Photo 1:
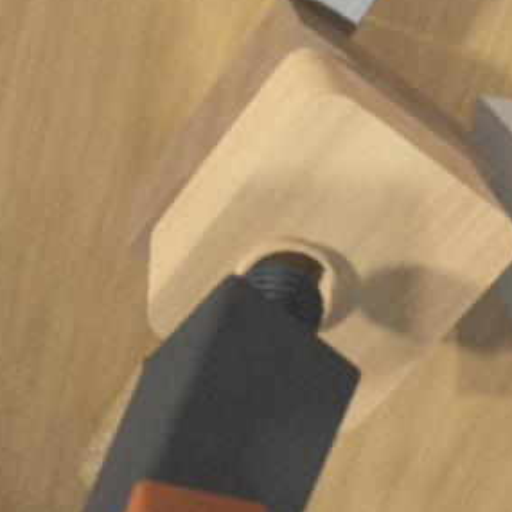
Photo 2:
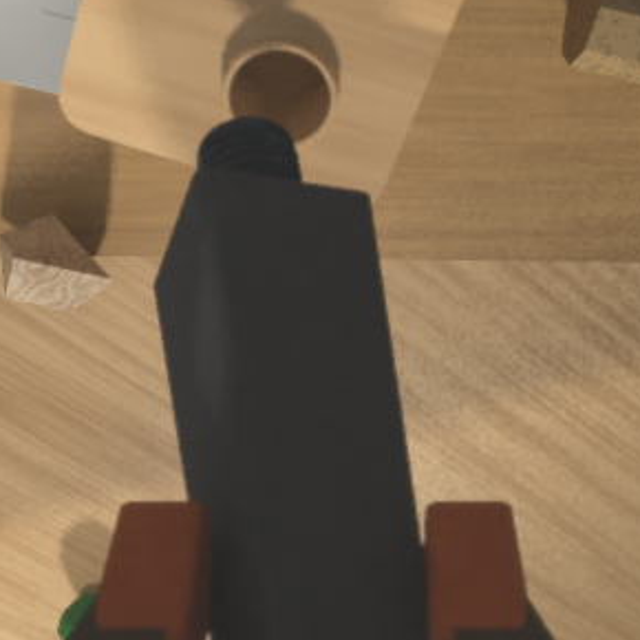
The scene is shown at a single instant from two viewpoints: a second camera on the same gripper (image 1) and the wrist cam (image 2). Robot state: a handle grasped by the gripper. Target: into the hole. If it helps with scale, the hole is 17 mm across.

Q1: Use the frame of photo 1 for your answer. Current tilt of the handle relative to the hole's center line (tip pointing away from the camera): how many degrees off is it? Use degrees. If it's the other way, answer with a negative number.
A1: -2
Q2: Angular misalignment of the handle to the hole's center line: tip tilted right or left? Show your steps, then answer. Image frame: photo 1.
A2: Tip at [280, 298]
30 mm back along its center line: [232, 411]
If it were straight, that would be at [298, 401]
The difference has a component of 67.4 px left
At about 6.9 px/mm, that's 67.4 / 6.9 = 9.8 mm
Its rear end leans asin(9.8 / 30) = 19° that way, so its tip points right
So: Right
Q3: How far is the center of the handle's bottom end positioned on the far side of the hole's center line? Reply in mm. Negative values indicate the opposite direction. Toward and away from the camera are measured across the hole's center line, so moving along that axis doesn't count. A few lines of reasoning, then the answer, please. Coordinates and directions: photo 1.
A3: Photo 1: tip at [280, 298], hole at [286, 291]
Photo 2: tip at [246, 152], hole at [279, 98]
Let g be the gap along the axis, d the offset away from photo 1's camera, and s the offset to the right in photo 1
s ≈ -1.3 mm
In photo 1 it looks 1.0 mm out along the axis: 0.49 g + 0.87 d + 0.01 s = 1.0
In photo 2 it looks 9.1 mm out along the axis: 0.39 g - 0.57 d - 0.72 s = 9.1
Solving: g = 12.4 mm, d = -5.8 mm
So: -5.8
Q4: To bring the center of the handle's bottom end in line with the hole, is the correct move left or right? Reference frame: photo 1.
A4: Right
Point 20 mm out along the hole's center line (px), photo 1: [297, 350]
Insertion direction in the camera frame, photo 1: [-0.01, -0.49, 0.87]
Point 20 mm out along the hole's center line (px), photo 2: [271, 151]
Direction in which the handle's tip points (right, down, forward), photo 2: [-0.17, -0.69, 0.70]
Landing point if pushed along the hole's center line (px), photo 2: [252, 120]
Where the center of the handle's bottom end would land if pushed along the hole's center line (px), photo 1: [273, 265]
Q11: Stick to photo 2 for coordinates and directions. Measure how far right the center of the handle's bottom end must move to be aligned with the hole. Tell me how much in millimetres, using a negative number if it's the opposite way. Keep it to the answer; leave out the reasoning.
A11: +3.7
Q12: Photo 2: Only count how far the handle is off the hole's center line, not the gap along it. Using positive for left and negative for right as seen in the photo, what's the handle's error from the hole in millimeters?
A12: +3.7 mm
